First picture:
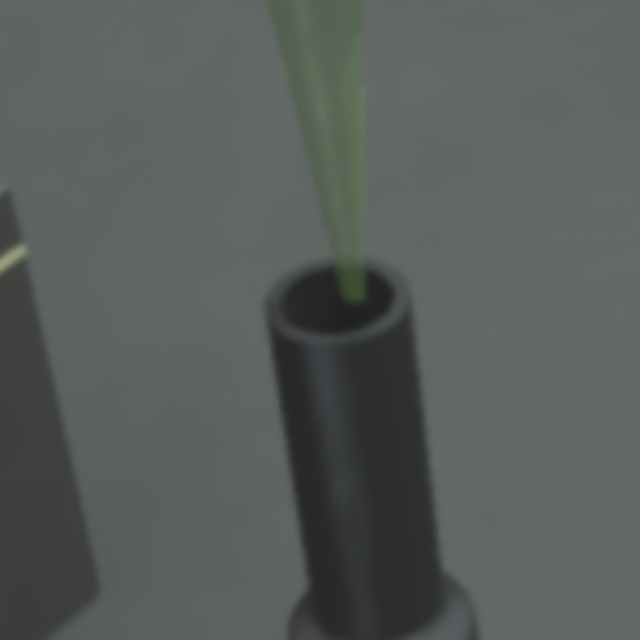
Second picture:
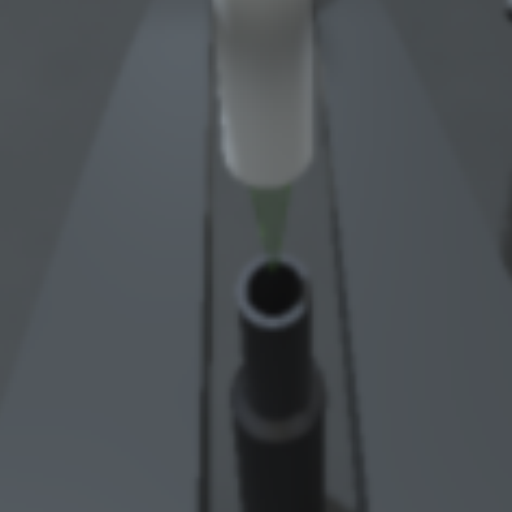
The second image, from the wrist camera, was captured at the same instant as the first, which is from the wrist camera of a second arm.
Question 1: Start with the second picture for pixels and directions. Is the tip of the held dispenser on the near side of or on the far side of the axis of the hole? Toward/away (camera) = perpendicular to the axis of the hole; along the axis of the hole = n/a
Far side
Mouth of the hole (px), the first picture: x=337, y=299
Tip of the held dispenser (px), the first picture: x=353, y=296
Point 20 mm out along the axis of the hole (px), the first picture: x=310, y=104
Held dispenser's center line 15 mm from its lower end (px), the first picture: x=334, y=149
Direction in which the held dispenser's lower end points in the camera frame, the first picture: [0.07, 0.78, 0.62]
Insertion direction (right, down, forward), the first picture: [0.07, 0.78, 0.62]
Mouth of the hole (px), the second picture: x=274, y=288
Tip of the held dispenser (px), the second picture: x=273, y=265
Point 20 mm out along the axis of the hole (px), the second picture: x=271, y=226
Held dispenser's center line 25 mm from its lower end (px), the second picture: x=270, y=184
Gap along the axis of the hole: 0.2 cm
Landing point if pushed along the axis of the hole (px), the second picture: x=273, y=271
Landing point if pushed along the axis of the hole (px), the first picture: x=356, y=315
